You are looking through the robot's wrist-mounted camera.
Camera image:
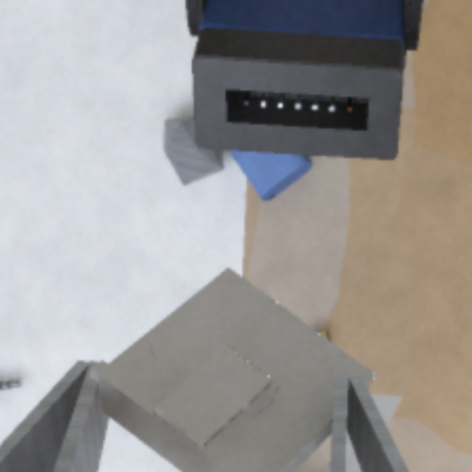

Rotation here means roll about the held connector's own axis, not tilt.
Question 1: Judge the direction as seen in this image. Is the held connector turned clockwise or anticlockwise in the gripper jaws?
Clockwise

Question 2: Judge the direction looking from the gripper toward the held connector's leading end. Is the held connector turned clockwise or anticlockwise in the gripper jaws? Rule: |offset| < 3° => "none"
Clockwise
